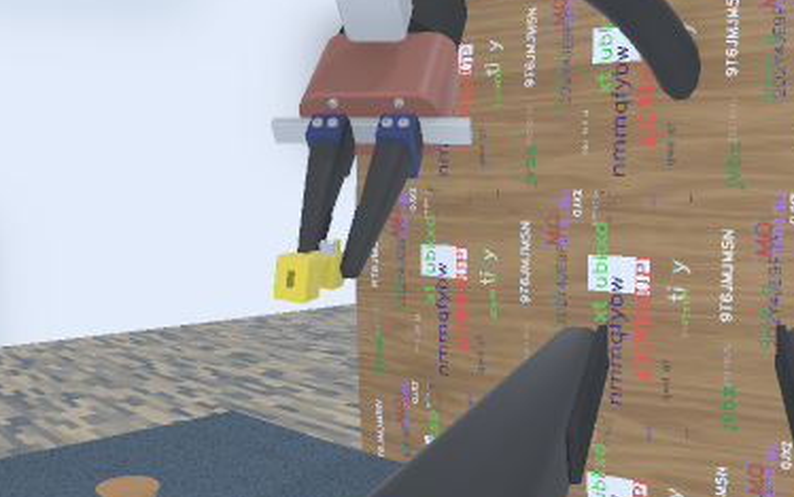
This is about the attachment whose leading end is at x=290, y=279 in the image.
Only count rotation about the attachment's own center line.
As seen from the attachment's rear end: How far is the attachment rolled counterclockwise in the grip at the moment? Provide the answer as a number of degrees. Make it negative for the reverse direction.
7
